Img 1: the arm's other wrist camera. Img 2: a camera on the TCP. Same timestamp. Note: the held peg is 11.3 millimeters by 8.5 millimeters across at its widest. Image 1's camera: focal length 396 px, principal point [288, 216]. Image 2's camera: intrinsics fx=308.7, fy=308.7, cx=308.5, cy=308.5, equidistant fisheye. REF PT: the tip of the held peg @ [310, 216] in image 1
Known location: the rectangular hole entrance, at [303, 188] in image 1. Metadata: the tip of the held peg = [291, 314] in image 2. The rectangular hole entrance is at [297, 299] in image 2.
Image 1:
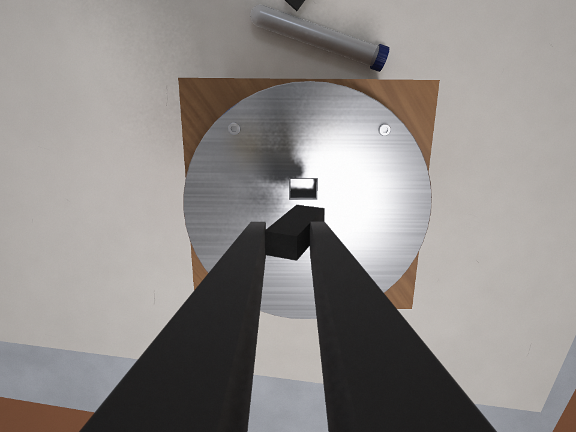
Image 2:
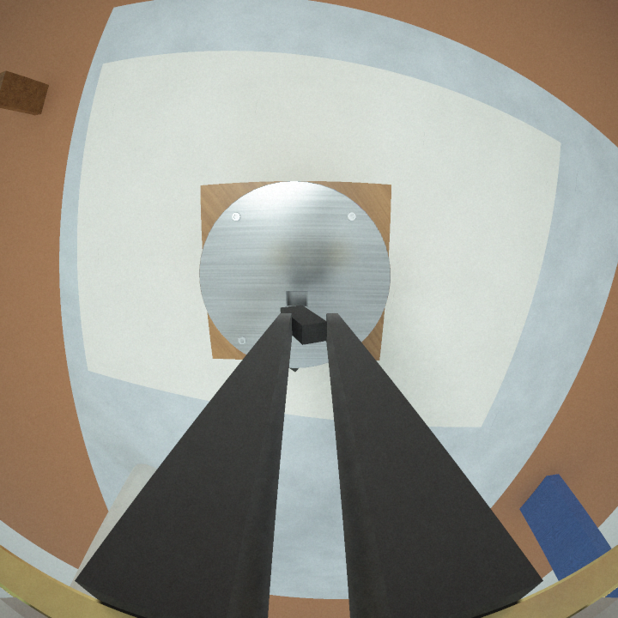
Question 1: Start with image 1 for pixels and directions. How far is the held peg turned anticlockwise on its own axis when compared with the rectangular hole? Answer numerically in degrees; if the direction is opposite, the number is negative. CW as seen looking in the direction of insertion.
0.5
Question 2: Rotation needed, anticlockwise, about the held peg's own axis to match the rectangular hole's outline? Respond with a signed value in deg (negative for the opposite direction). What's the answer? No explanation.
-0.5
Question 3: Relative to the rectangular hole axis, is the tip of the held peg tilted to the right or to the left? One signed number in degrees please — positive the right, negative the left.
22.6
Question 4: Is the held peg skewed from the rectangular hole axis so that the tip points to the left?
No
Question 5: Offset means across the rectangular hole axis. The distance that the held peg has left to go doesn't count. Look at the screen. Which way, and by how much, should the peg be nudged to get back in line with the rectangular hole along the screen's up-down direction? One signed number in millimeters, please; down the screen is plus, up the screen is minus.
-2.2 mm
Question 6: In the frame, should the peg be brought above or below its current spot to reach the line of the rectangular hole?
Above
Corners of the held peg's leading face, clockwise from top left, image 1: [296, 204], [324, 207], [324, 229], [296, 225]
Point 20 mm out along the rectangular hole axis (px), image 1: [305, 200]
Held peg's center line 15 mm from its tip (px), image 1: [295, 230]
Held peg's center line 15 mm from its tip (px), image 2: [302, 323]
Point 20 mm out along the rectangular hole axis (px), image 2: [295, 309]
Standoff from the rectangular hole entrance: 34.1 mm
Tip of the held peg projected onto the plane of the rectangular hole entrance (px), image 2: [294, 295]
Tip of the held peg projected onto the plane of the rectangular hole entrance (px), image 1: [306, 193]
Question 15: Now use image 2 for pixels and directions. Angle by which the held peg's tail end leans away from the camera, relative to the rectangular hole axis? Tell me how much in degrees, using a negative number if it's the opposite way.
-6.0
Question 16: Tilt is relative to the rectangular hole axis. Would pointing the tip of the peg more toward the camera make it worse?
No
